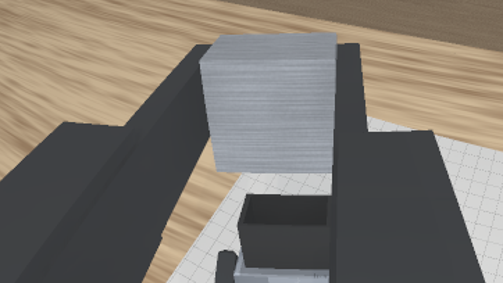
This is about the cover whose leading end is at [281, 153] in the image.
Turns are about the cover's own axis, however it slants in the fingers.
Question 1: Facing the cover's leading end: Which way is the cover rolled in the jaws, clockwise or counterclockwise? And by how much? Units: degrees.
0 deg
